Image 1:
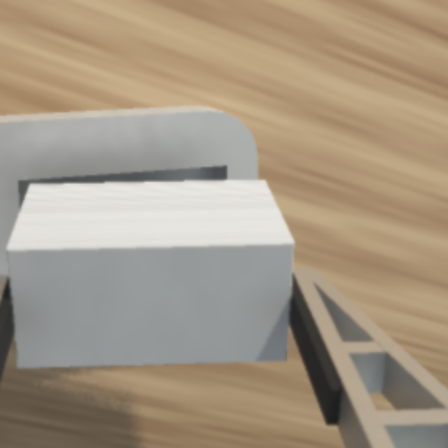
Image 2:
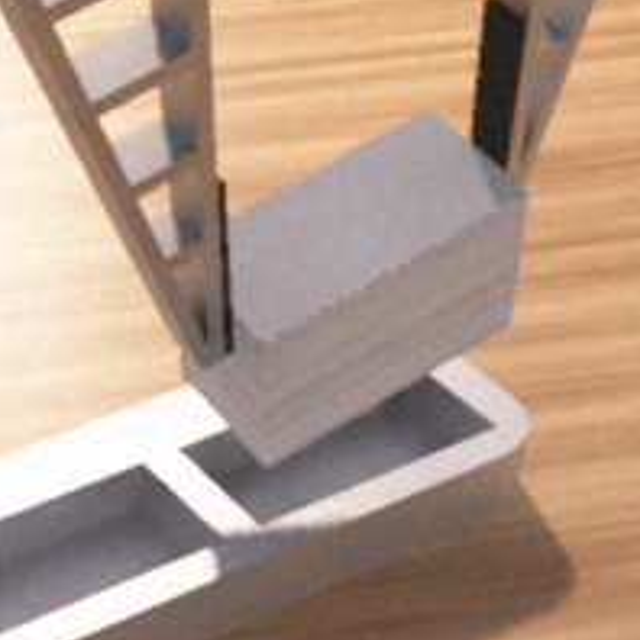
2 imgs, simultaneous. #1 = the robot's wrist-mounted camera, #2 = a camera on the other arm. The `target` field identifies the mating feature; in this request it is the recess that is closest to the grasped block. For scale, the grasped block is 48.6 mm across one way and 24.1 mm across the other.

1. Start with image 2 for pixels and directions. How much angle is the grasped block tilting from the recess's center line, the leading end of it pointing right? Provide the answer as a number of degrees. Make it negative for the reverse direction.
+3
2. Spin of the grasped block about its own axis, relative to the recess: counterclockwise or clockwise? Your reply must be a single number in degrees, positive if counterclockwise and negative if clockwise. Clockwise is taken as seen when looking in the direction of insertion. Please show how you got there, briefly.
Across its leading end, its midline runs from (222, 422) to (463, 283)
Matched to the recess, that would run from (222, 421) to (464, 283)
So it's rolled about 0°
So: 0
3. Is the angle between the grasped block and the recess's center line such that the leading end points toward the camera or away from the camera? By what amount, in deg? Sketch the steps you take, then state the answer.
If it were straight, the grasped block would be seen about 56° from end-on
It's seen about 41° from end-on
Its tail end leans 56 - 41 = 15° toward the camera, so its leading end points away from the camera
So: away, 15°
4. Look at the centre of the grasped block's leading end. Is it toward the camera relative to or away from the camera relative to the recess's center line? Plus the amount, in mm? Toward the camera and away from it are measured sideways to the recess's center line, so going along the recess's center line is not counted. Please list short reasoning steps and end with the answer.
Image 2: leading end at (345, 351), recess at (337, 437)
Image 1: leading end at (148, 234), recess at (127, 224)
Let g be the gap along the axis, d the offset away from image 2's camera, and s the offset to the right in image 2
s ≈ -0.1 mm
In image 2 it looks 14.0 mm out along the axis: 0.8 g + 0.6 d = 14.0
In image 1 it looks 2.3 mm across the axis (right is positive): 0.96 d + 0.29 s = 2.3
Solving: g = 15.7 mm, d = 2.4 mm
So: away, 2.4 mm
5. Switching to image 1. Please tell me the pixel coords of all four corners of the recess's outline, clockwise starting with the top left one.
(17, 180), (227, 165), (228, 264), (24, 285)
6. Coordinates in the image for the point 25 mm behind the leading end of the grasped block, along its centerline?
(151, 294)
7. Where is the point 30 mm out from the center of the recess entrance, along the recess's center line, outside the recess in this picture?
(157, 263)
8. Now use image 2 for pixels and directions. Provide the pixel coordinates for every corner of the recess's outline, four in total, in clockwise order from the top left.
(174, 448), (406, 356), (498, 426), (259, 527)
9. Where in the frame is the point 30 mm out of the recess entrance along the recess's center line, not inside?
(352, 283)
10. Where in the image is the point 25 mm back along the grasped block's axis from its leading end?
(348, 241)
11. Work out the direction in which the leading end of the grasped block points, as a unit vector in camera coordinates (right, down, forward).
[0.10, 0.50, 0.86]
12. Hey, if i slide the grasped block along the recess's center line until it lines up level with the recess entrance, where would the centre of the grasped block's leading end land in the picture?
(337, 428)
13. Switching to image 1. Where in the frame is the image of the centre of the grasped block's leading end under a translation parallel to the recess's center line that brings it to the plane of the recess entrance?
(133, 215)
